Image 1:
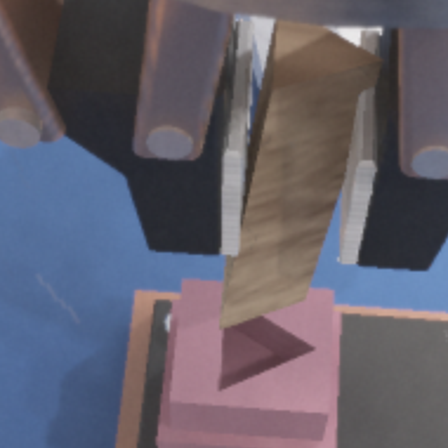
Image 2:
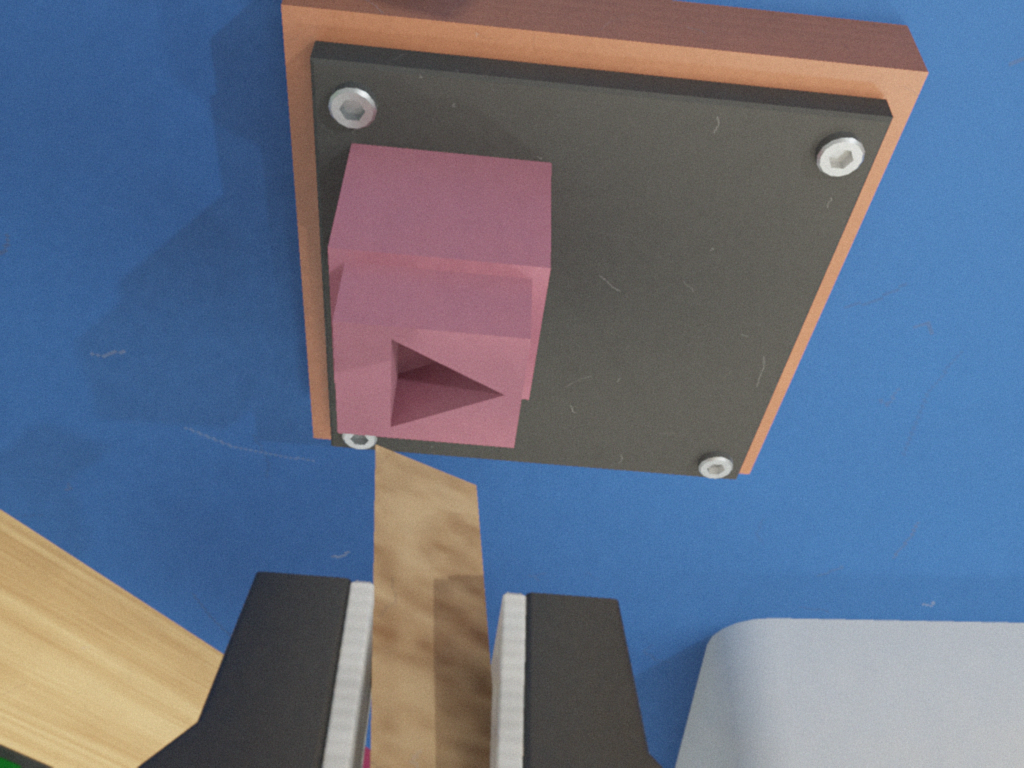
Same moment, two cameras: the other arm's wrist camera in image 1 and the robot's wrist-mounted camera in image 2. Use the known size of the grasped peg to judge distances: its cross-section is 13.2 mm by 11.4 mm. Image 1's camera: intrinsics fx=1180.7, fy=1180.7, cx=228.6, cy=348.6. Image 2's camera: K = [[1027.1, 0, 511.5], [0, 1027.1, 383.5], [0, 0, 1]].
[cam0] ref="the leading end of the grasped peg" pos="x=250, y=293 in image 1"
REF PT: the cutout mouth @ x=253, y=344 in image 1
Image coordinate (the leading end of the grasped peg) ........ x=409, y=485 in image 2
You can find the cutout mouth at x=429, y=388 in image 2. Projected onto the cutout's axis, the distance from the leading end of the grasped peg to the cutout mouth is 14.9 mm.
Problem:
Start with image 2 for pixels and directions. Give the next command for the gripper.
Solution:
Tilt the grasped peg's tail end 5.8 degrees left and 6.0 degrees away from the camera, pivoting on its tip. Move the grasped peg 1 mm right. Then slide it straight in.
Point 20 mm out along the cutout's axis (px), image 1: x=258, y=275
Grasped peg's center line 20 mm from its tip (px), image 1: x=273, y=200
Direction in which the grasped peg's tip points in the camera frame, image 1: [-0.13, 0.52, 0.84]
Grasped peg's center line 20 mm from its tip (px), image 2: x=411, y=637
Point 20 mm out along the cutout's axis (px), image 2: x=413, y=524
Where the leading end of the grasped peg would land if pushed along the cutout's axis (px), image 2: x=420, y=387
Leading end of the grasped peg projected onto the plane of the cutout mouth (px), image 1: x=247, y=342
